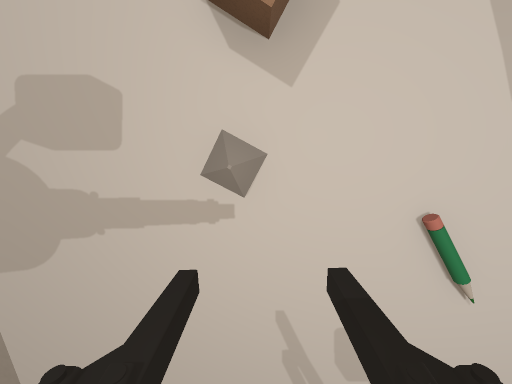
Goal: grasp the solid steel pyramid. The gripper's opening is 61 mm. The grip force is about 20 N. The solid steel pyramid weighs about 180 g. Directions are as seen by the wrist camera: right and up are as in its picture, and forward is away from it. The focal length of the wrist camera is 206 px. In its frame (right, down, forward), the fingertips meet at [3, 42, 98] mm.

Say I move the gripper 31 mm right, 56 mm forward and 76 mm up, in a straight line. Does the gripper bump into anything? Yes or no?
No
